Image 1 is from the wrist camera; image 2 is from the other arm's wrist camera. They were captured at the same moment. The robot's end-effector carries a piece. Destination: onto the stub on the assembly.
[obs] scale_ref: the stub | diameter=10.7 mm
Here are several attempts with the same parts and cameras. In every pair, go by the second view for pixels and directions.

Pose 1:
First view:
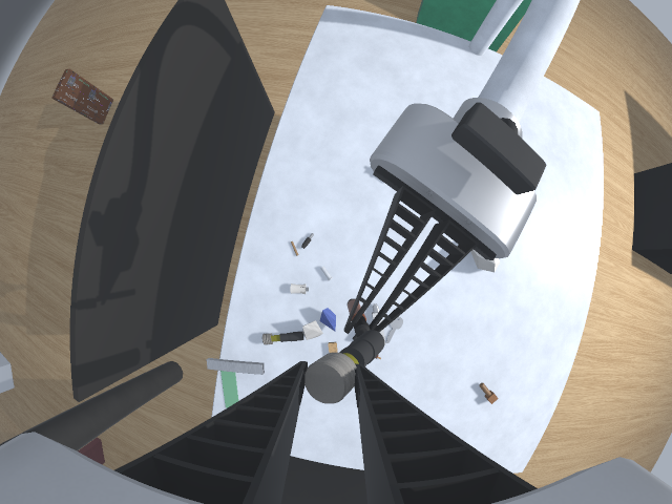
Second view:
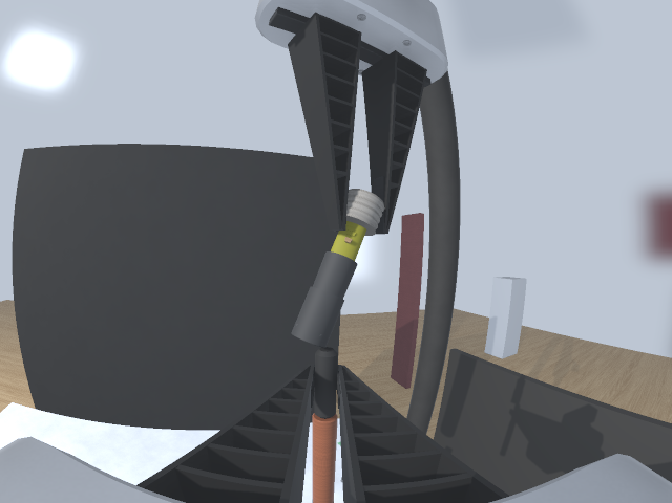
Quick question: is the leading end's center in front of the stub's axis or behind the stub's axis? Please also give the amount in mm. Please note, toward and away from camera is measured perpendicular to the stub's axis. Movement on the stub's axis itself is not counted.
Behind, 2 mm
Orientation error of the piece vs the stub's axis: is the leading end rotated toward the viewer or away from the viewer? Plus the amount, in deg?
Toward, 13°
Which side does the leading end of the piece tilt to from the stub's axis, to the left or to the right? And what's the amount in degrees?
Left, 21°
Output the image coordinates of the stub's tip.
(326, 349)
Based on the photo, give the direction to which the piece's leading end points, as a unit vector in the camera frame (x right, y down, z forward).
[-0.37, 0.90, -0.22]
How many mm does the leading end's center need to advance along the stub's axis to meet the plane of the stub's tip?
4 mm

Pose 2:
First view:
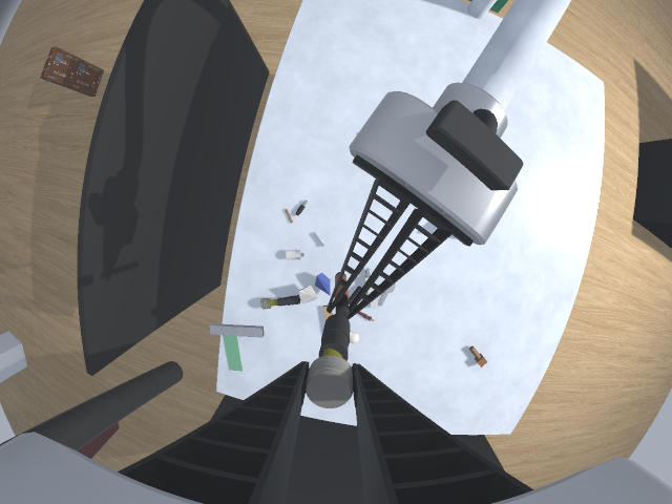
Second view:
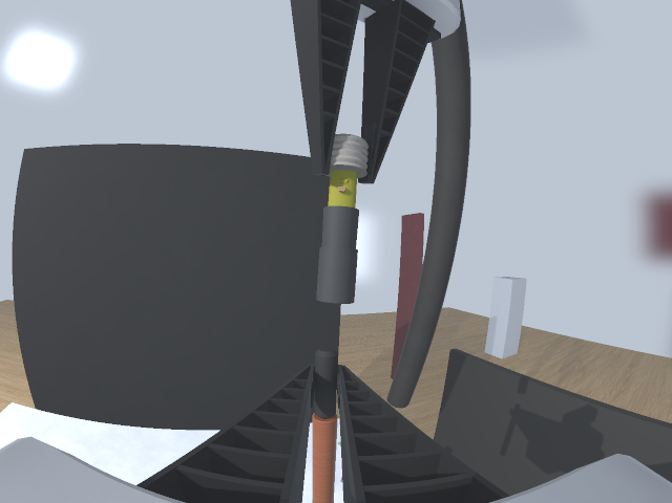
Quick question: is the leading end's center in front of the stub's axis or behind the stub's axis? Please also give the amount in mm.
Behind, 2 mm
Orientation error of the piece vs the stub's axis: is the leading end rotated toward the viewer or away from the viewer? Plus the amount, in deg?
Toward, 2°
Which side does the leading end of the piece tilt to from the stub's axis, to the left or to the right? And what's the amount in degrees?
Left, 2°
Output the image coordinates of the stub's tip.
(326, 349)
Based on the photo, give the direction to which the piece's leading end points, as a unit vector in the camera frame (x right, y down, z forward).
[-0.07, 1.00, -0.03]
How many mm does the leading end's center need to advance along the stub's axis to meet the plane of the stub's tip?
23 mm

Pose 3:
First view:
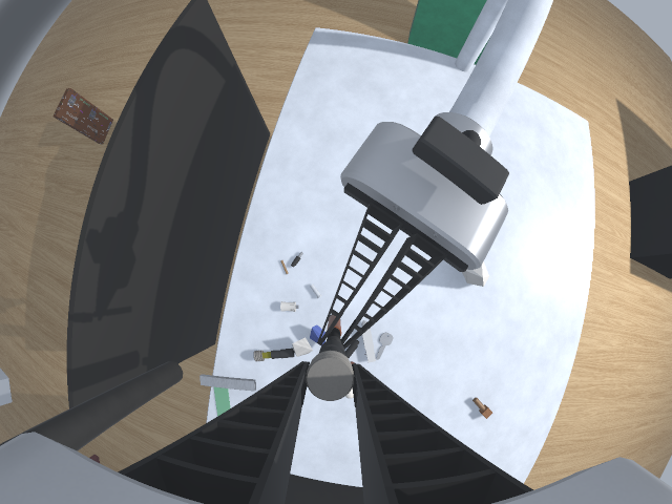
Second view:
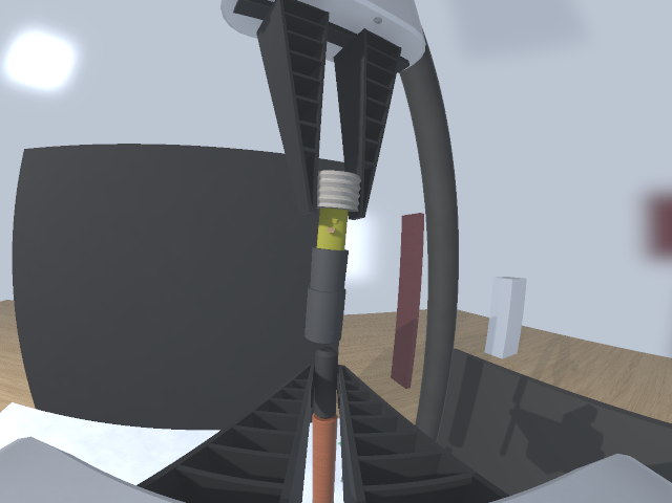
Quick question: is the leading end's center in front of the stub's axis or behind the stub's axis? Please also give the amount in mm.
Behind, 5 mm
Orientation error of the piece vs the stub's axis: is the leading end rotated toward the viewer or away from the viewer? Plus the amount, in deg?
Away, 5°
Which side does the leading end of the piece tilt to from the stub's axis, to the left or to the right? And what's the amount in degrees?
Left, 3°
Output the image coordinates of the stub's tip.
(326, 349)
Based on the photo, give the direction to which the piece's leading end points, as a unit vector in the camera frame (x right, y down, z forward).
[-0.09, 0.99, 0.09]
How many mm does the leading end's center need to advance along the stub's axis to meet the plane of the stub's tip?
5 mm

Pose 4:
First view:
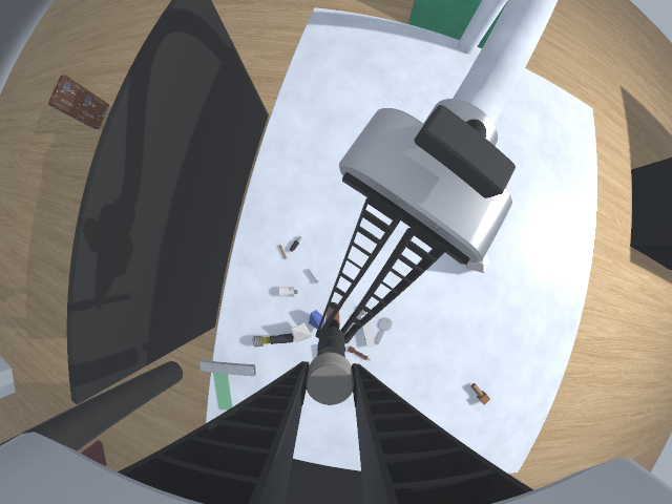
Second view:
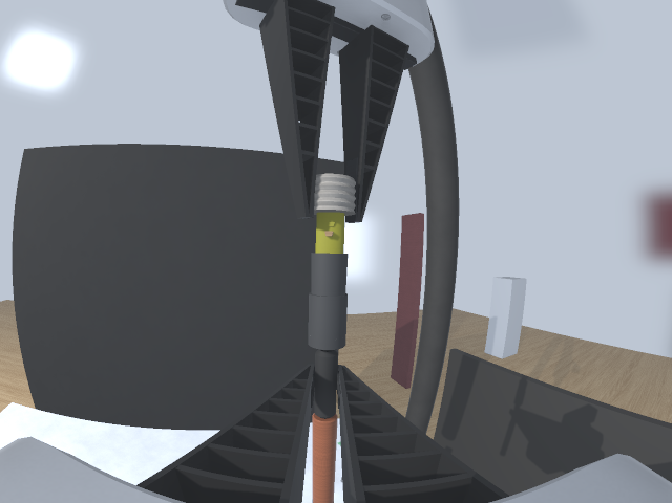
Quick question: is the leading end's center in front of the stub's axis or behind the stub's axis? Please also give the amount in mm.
0 mm
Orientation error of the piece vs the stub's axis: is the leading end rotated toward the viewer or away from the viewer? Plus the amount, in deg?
0°
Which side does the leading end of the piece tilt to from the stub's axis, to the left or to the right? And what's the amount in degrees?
0°
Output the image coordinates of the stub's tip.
(326, 349)
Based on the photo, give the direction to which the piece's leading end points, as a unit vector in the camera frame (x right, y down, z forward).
[-0.03, 1.00, 0.01]
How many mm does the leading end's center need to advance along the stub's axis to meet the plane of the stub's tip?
2 mm

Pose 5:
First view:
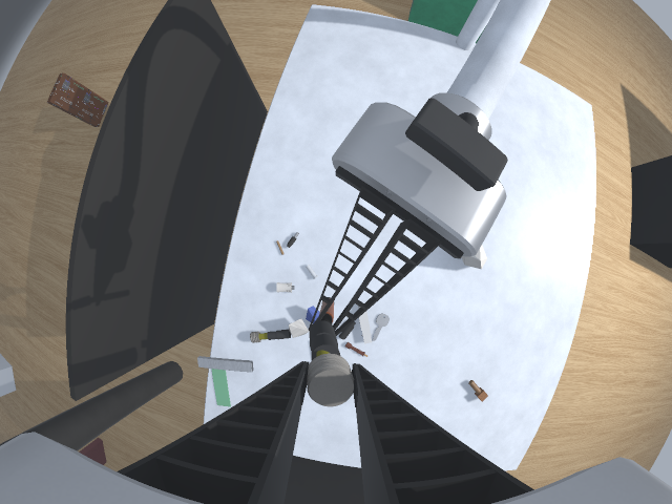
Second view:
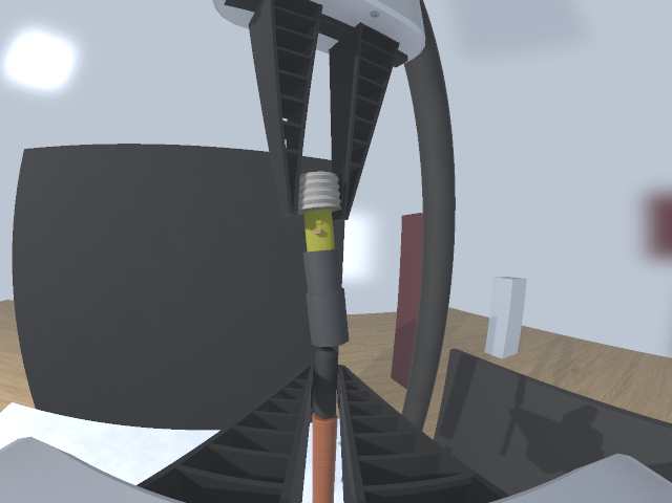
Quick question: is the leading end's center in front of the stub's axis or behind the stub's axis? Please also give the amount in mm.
Behind, 1 mm
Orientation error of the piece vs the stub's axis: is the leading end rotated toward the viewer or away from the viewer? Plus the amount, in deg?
0°
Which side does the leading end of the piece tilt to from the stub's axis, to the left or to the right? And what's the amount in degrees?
Right, 7°
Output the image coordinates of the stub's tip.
(326, 349)
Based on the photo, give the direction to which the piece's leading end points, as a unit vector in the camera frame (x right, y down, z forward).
[0.10, 1.00, 0.00]
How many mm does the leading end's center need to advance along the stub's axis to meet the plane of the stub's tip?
4 mm
